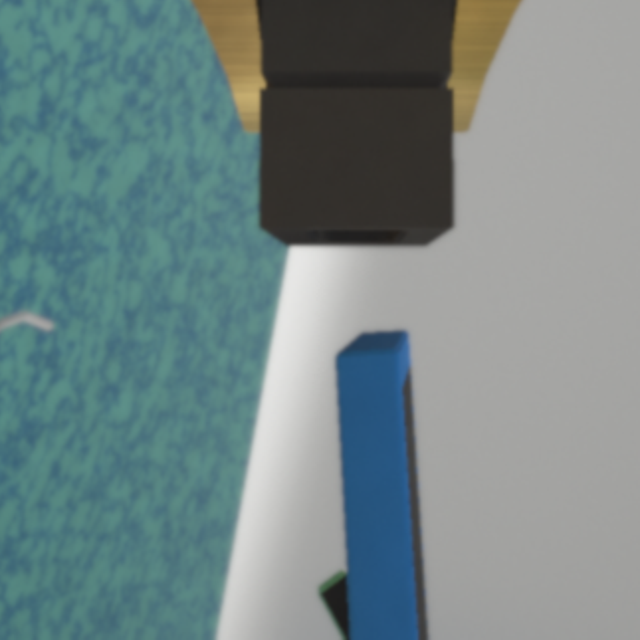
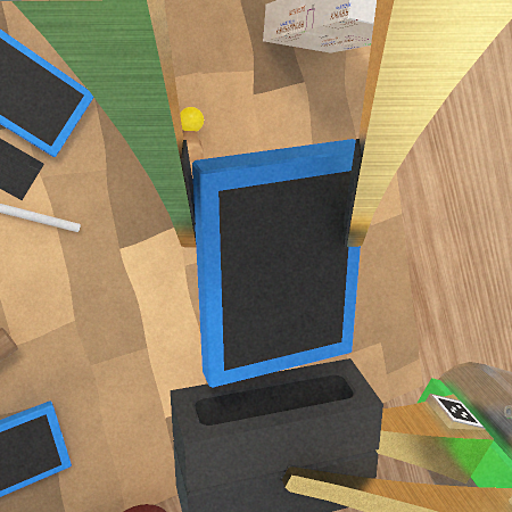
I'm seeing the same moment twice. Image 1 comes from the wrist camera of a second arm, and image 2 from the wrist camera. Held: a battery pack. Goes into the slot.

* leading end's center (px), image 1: (376, 339)
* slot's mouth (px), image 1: (356, 238)
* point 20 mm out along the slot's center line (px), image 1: (356, 384)
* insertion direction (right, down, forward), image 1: [0.00, -0.99, 0.16]
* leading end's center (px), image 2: (278, 362)
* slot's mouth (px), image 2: (275, 397)
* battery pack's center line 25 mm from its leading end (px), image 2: (280, 284)
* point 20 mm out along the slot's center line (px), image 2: (276, 338)
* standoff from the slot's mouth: 14 mm
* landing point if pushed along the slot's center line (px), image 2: (278, 403)
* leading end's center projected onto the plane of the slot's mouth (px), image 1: (375, 238)
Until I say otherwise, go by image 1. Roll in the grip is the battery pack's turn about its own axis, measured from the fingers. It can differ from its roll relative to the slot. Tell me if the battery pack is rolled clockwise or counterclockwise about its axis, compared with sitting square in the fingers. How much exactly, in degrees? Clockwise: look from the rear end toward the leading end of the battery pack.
22° counterclockwise
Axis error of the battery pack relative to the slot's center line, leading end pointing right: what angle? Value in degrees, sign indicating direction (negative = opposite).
-3
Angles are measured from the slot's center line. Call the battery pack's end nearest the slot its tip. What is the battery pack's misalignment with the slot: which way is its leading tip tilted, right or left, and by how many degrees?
Left, 3 degrees
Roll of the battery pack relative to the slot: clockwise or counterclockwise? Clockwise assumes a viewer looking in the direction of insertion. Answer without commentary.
counterclockwise
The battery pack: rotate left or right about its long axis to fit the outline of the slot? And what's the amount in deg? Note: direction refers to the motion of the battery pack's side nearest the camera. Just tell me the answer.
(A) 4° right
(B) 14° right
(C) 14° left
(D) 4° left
A
